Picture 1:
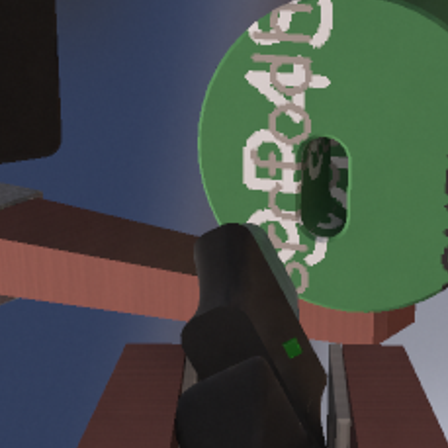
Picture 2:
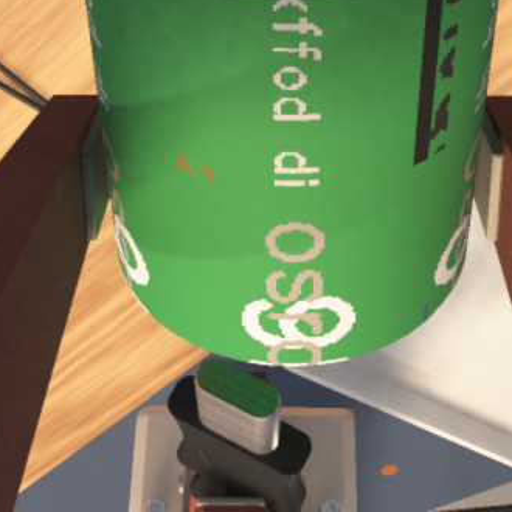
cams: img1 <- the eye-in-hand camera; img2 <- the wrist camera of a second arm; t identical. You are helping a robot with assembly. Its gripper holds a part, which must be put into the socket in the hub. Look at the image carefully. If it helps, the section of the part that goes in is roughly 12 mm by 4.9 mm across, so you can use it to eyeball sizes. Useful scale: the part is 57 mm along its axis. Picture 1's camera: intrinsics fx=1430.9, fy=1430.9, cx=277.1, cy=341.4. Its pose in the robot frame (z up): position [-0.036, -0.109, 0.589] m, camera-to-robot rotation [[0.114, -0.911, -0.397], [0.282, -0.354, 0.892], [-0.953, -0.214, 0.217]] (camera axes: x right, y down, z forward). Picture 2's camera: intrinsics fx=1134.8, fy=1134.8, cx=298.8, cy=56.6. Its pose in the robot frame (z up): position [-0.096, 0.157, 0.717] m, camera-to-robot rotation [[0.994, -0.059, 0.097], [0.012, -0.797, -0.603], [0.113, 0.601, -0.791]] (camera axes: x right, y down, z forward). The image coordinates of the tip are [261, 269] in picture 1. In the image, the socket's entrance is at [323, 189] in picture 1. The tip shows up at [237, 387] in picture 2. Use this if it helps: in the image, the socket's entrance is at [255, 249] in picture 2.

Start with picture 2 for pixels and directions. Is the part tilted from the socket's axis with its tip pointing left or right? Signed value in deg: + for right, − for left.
0

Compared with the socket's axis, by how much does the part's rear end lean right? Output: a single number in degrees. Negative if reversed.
0

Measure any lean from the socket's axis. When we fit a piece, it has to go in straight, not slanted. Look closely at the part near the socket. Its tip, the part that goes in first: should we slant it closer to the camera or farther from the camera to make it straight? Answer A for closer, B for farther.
B

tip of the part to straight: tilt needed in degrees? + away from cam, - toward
+18°

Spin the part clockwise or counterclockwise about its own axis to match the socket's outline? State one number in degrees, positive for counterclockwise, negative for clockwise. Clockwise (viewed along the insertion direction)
-27

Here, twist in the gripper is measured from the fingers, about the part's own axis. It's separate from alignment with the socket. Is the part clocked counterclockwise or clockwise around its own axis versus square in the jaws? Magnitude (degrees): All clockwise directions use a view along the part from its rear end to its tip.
27° counterclockwise

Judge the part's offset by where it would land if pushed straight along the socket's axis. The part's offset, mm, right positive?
-2.7 mm

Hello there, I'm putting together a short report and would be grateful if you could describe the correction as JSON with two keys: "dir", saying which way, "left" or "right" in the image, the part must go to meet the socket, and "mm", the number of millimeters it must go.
{"dir": "right", "mm": 2.7}

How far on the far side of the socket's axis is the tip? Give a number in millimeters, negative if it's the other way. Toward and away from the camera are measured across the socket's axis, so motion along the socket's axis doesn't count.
0.2

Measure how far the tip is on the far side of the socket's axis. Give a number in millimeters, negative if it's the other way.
0.2
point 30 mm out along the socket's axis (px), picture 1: [247, 258]
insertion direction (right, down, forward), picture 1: [0.30, -0.34, 0.89]
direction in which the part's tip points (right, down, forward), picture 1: [-0.01, -0.39, 0.92]
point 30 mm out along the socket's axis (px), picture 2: [259, 412]
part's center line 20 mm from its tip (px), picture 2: [239, 437]
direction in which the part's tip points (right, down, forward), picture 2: [0.03, -0.59, -0.81]
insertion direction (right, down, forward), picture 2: [0.00, -0.81, -0.59]
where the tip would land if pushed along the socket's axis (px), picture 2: [231, 249]
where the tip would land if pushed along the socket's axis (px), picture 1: [323, 210]
